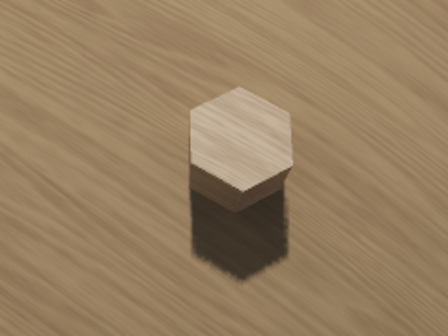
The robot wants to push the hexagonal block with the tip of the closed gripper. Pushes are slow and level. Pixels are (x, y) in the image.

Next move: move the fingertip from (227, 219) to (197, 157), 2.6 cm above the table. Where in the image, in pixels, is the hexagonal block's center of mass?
(237, 151)

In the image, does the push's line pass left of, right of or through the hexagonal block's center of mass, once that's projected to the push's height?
Left of it

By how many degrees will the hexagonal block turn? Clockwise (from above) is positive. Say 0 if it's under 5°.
32
